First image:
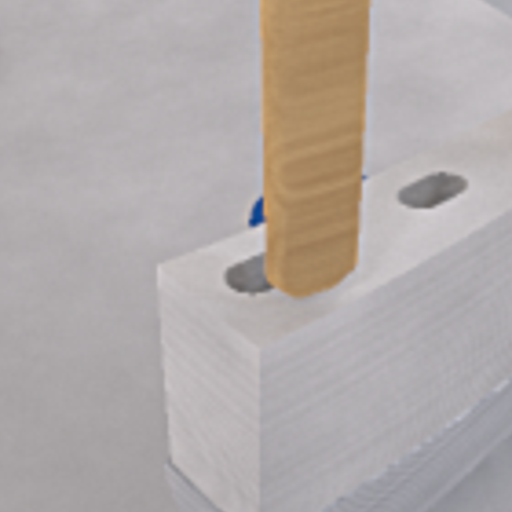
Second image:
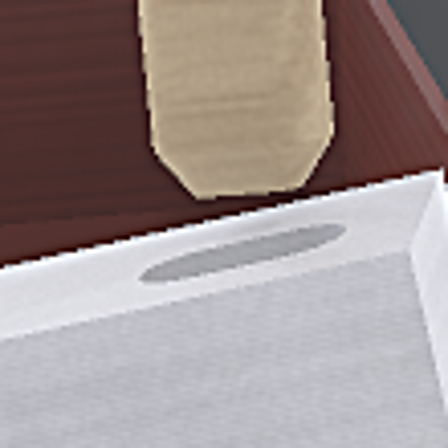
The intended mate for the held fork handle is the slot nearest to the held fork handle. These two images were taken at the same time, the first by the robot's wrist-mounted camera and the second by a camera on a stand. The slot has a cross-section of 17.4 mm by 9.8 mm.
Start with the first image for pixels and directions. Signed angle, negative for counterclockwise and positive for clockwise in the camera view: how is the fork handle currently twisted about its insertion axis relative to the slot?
16°
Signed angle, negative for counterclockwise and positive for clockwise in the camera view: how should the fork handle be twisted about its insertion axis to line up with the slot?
-16°
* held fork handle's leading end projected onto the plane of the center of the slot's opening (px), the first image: (311, 297)
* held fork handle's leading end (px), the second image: (248, 190)
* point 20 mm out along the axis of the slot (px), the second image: (183, 10)
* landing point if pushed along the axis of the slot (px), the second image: (256, 223)
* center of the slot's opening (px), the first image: (269, 269)
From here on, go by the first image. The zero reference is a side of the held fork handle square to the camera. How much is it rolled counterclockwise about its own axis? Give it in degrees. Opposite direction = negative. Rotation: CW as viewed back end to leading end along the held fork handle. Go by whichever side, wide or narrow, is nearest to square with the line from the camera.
26
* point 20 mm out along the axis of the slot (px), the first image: (270, 173)
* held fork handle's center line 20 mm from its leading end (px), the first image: (313, 194)
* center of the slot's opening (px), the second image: (242, 253)
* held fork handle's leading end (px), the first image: (311, 284)
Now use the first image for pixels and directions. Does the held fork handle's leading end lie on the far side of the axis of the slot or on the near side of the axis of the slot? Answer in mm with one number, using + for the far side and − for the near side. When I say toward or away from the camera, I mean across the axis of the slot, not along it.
-8.0
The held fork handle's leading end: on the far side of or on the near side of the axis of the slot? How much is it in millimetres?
8.0 mm to the near side
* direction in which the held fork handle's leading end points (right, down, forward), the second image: [0.12, 0.95, 0.28]
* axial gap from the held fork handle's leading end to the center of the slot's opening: 2.8 mm
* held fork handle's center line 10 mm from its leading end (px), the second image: (235, 68)
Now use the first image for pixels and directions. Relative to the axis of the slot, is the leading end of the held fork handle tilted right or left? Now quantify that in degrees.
1° right
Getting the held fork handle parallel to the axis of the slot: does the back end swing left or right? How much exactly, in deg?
1° right
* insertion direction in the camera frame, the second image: [0.25, 0.90, 0.35]
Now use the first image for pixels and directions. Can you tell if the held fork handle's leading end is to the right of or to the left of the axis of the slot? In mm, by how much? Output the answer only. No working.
7.2 mm right
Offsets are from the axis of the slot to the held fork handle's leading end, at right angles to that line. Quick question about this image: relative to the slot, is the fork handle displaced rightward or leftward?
It's displaced rightward.
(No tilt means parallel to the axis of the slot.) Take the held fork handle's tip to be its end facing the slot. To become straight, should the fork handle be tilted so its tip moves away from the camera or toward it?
It should be tilted so its tip moves toward the camera.
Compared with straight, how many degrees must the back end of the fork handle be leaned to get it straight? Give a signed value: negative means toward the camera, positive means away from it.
+9°
